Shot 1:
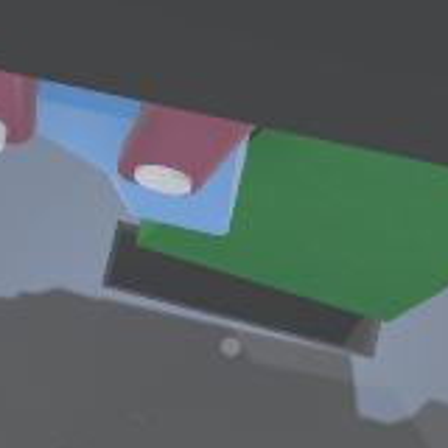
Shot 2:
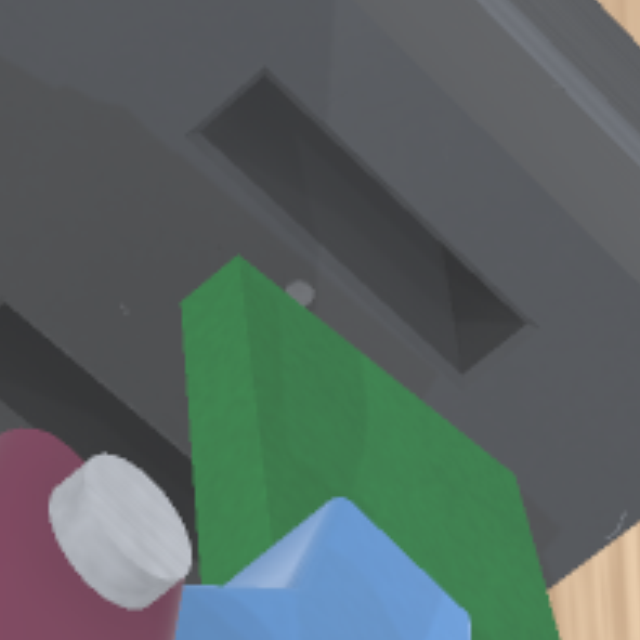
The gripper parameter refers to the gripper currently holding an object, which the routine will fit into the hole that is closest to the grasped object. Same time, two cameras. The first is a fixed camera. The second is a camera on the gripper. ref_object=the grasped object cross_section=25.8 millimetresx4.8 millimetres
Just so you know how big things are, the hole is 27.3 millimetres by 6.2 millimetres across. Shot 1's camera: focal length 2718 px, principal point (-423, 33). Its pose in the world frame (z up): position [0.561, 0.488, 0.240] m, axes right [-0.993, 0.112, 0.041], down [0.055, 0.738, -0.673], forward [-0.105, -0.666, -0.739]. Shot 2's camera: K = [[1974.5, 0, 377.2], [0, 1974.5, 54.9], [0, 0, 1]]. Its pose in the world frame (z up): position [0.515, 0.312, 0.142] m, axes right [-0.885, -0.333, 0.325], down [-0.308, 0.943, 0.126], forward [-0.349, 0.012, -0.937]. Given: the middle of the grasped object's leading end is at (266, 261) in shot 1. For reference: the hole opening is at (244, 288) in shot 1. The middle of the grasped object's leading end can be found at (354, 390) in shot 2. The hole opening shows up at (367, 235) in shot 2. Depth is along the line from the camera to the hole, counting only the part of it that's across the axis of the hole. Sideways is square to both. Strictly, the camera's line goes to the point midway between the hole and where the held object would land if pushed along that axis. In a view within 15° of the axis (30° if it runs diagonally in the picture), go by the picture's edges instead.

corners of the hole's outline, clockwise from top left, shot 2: (198, 136), (264, 79), (527, 329), (463, 380)
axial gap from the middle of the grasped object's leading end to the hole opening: 17.3 mm
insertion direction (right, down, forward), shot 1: [0.08, 0.35, 0.93]
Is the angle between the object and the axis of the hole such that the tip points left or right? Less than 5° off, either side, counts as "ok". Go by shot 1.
left
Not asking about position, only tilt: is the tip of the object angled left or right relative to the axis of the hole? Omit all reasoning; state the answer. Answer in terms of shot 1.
left
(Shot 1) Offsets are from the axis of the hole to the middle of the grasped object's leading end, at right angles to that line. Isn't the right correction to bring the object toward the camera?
No
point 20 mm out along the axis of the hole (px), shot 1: (274, 234)
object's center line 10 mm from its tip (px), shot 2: (375, 501)
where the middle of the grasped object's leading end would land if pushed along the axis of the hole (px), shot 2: (345, 253)
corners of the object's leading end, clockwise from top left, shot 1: (145, 200), (396, 277), (387, 323), (134, 245)
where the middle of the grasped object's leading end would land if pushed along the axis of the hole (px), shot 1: (239, 307)
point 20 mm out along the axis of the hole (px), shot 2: (381, 394)
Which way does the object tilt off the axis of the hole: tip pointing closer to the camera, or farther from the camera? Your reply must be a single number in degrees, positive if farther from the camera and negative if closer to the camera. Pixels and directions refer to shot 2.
-7.0
